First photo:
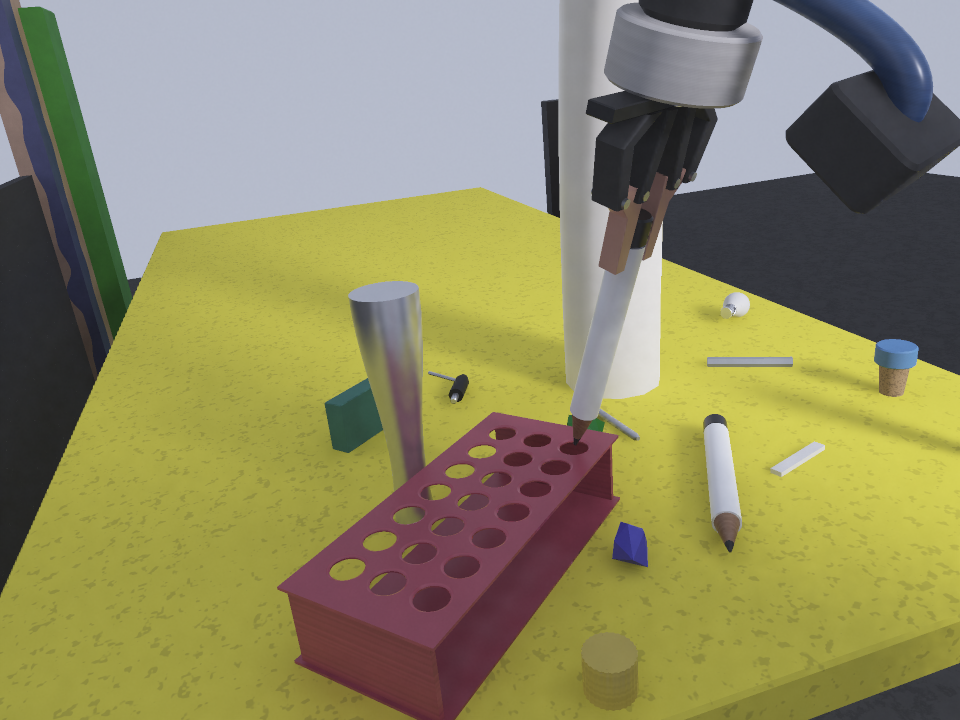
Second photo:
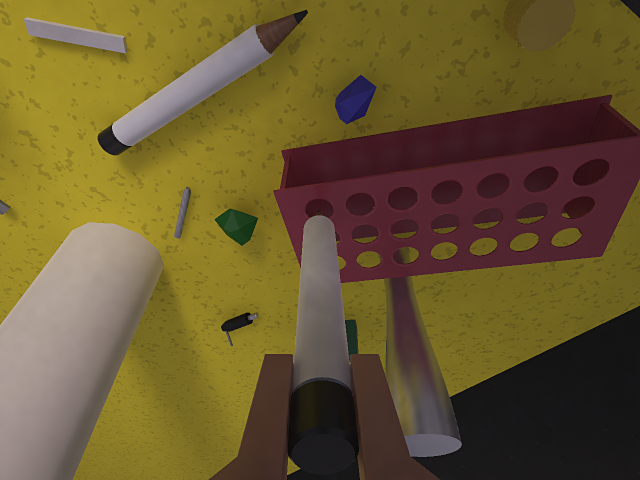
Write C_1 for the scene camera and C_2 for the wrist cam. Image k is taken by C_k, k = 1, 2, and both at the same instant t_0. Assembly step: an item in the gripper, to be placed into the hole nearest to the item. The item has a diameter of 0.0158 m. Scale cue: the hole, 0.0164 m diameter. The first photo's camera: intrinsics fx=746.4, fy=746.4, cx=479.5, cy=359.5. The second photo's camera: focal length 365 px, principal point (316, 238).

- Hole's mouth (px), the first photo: (573, 446)
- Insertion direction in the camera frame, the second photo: [0.04, -0.70, 0.71]
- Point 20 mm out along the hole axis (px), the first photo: (572, 415)
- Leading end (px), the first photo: (575, 444)
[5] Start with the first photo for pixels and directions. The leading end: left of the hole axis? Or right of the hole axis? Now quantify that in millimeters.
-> 0.7 mm right
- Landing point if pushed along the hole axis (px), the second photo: (318, 210)
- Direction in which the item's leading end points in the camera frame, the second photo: [0.00, -0.44, 0.90]
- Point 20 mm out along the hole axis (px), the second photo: (318, 235)
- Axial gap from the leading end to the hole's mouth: 1.5 mm
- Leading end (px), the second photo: (318, 211)
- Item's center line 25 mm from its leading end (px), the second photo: (319, 229)
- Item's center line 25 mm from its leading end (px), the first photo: (584, 411)
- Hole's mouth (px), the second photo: (319, 211)
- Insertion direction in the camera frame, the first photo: [0.09, 0.93, 0.37]
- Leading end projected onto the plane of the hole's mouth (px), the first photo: (575, 446)
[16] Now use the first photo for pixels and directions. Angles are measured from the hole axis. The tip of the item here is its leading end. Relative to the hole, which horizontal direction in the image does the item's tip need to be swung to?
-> Right
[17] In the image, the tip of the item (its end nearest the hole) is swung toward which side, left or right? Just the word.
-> left
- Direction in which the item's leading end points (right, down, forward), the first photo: [-0.12, 0.80, 0.58]
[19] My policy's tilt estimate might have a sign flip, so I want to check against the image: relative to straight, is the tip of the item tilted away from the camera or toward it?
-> The tip is tilted away from the camera.
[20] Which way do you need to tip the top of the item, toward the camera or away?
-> away
